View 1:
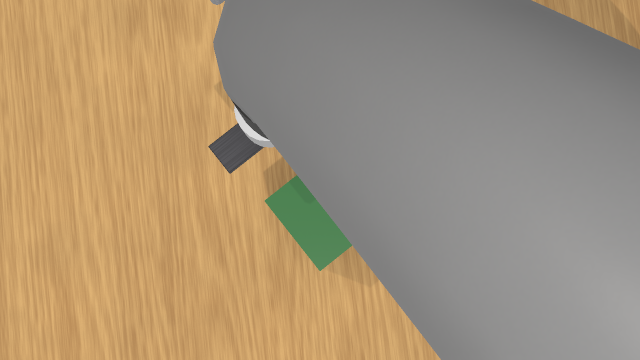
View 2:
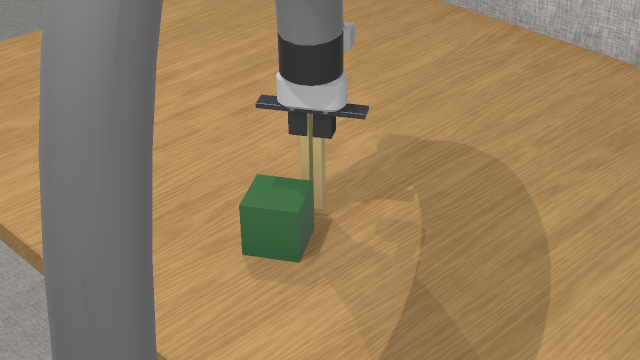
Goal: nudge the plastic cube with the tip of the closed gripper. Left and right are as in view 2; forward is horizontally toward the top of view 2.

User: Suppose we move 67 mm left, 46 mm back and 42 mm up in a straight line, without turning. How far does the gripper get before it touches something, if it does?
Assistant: About 30 mm
